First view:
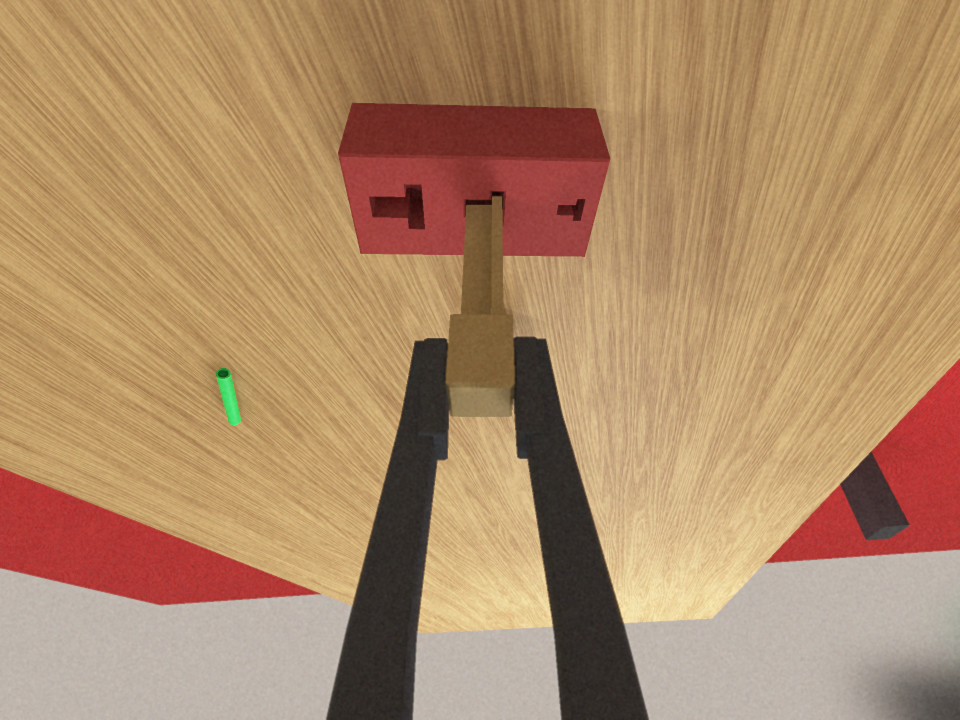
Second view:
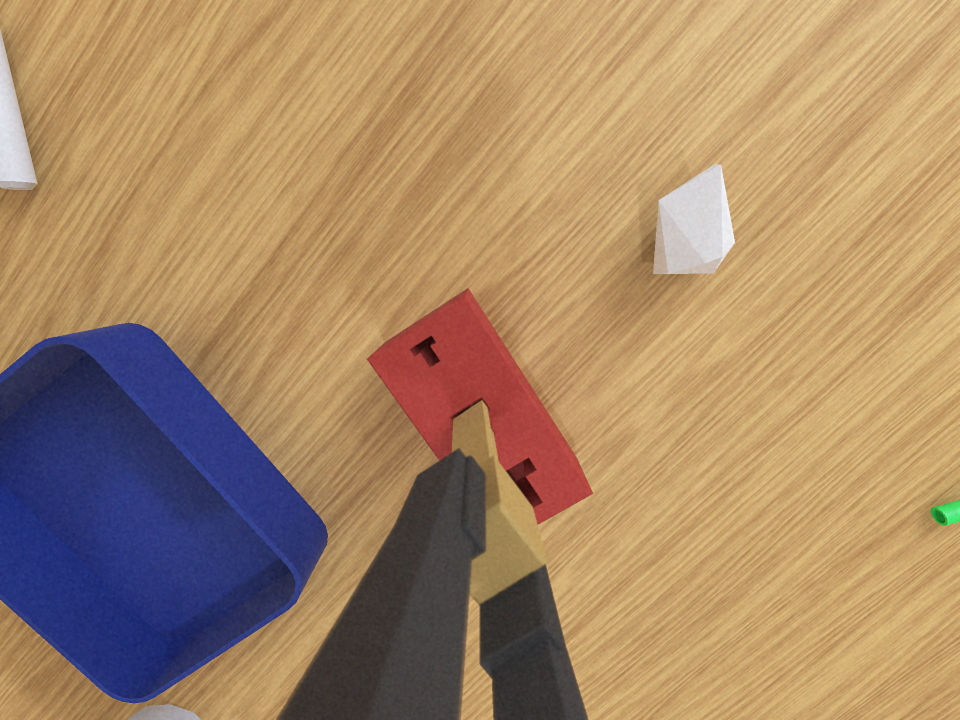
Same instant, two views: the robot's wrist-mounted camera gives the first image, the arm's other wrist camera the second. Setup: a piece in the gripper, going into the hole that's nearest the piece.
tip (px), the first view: (484, 211)
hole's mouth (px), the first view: (484, 208)
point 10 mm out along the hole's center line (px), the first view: (484, 225)
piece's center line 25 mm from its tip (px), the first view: (483, 258)
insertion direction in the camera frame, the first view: [-0.02, -0.82, 0.58]
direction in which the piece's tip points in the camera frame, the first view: [0.01, -0.83, 0.55]
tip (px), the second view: (477, 423)
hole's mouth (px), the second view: (475, 423)
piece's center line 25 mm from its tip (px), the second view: (479, 449)
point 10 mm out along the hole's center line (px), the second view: (475, 433)
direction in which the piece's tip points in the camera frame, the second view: [-0.04, -0.25, 0.97]
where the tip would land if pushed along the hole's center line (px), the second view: (477, 422)
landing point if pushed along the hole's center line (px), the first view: (484, 210)

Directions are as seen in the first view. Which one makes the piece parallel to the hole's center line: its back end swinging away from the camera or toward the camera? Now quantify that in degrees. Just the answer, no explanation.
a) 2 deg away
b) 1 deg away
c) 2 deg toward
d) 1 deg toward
c

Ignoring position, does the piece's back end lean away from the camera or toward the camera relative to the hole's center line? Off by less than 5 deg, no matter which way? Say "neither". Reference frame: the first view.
neither

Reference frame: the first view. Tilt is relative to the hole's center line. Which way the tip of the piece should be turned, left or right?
It should be turned to the left.

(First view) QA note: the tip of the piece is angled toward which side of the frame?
Right

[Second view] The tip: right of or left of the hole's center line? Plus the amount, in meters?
0.0006 m right

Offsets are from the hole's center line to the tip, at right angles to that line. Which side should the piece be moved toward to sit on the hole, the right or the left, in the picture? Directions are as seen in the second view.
left
